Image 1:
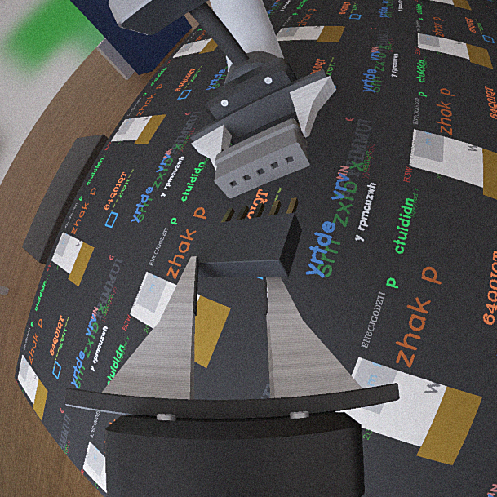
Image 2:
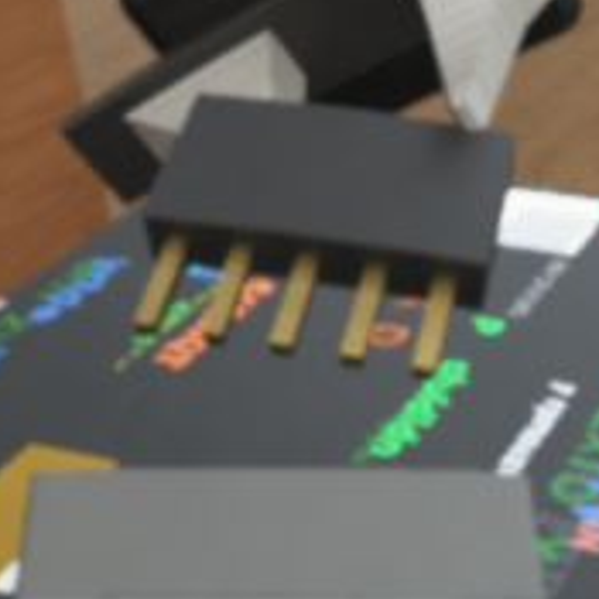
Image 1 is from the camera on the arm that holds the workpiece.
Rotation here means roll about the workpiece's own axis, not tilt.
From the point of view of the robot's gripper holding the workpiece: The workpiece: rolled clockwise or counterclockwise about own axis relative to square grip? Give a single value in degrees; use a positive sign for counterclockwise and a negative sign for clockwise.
30
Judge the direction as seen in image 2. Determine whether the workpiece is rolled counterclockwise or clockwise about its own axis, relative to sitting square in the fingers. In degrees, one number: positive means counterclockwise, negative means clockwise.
-30
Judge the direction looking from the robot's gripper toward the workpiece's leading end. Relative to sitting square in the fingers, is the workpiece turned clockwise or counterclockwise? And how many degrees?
30° counterclockwise
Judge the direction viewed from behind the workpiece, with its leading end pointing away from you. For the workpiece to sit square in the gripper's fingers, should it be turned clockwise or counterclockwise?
clockwise
